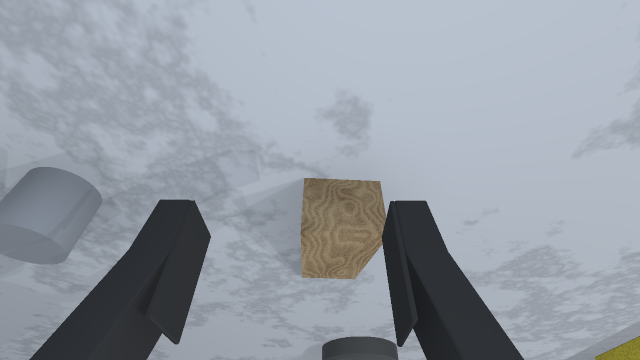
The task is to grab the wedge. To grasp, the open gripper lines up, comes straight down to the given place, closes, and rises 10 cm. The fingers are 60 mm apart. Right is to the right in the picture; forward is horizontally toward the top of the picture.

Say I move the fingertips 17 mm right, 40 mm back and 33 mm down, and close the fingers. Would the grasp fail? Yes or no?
No
